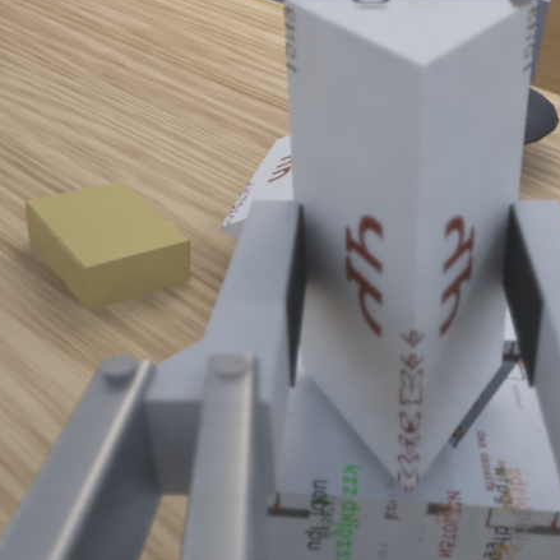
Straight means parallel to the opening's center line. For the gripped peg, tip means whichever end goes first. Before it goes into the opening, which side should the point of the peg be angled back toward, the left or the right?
It should be angled back toward the left.

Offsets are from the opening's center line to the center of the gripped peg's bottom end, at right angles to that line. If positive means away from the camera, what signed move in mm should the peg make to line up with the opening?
+18.3 mm

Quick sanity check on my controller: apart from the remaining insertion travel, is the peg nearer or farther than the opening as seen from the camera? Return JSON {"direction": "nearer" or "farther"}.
{"direction": "nearer"}

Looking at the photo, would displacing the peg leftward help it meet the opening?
No

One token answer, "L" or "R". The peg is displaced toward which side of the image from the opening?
L

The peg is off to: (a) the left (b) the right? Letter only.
a
